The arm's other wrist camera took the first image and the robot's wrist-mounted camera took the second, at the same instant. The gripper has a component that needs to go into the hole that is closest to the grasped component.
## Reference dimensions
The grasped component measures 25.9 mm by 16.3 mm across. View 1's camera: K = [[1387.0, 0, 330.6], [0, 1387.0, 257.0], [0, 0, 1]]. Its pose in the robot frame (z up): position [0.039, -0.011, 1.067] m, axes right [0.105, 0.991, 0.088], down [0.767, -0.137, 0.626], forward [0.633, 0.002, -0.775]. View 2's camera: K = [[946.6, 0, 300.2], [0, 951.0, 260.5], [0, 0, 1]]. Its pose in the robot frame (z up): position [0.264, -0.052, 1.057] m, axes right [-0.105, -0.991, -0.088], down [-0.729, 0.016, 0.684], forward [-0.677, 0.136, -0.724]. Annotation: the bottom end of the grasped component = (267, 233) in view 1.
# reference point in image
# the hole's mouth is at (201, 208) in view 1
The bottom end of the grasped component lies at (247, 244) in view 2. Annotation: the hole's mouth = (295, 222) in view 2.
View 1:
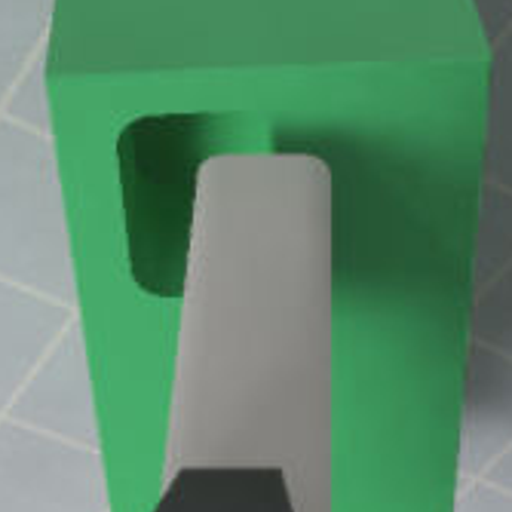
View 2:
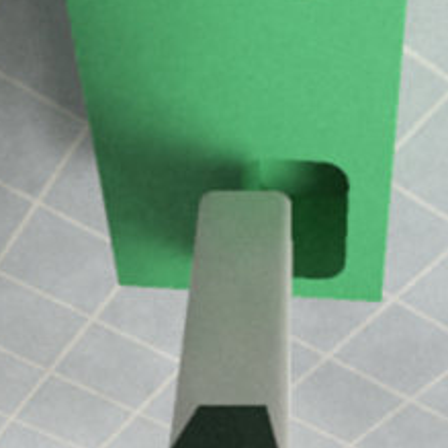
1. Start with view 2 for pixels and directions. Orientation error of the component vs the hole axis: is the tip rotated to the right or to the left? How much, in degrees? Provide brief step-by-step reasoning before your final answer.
Tip at (247, 244)
30 mm back along its center line: (239, 363)
If it were straight, that would be at (223, 367)
The difference has a component of 15.0 px to the right
At about 6.13 px/mm, that's 15.0 / 6.13 = 2.4 mm
Its tail end leans asin(2.4 / 30) = 5° that way, so its tip points to the left
Answer: left, 5°

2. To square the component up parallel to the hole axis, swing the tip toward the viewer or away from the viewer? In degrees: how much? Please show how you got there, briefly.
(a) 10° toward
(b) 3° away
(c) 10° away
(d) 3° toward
Tip at (247, 244)
30 mm back along its center line: (239, 363)
If it were straight, that would be at (223, 367)
The difference has a component of 6.0 px toward the viewer
At about 3.94 px/mm, that's 6.0 / 3.94 = 1.5 mm
Its tail end leans asin(1.5 / 30) = 3° that way, so its tip points away from the viewer
Answer: d

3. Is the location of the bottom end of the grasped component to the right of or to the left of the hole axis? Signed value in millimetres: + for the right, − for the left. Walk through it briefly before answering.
Tip at (247, 244), hole at (295, 222)
Gap along the axis ≈ 6.5 mm
Pushed straight in, it lands at (251, 221)
Its miss has a component of 42.7 px to the left
Scale that way ≈ 5.23 px/mm
Offset = 42.7 / 5.23 = 8.2 mm
Answer: -8.2

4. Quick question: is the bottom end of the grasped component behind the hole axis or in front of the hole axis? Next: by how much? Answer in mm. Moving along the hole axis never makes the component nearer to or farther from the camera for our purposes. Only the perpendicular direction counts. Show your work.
View 2: tip at (247, 244), hole at (295, 222)
View 1: tip at (267, 233), hole at (201, 208)
Let g be the gap along the axis, d the offset away from view 2's camera, and s the offset to the right in view 2
s ≈ -8.2 mm
In view 2 it looks 5.3 mm out along the axis: 0.66 g + 0.75 d + 0.03 s = 5.3
In view 1 it looks 3.3 mm out along the axis: 0.6 g - 0.8 d - 0.08 s = 3.3
Solving: g = 6.6 mm, d = 1.6 mm
Answer: behind, 1.6 mm
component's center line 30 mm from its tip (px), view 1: (257, 407)
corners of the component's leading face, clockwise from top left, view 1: (203, 156), (324, 156), (325, 303), (214, 303)
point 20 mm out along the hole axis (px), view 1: (203, 308)
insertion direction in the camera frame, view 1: [-0.09, -0.63, 0.77]
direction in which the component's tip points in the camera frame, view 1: [0.00, -0.66, 0.75]
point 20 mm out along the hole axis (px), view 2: (284, 297)
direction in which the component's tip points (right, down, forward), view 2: [0.00, -0.66, 0.75]
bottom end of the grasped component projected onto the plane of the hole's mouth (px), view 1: (264, 202)
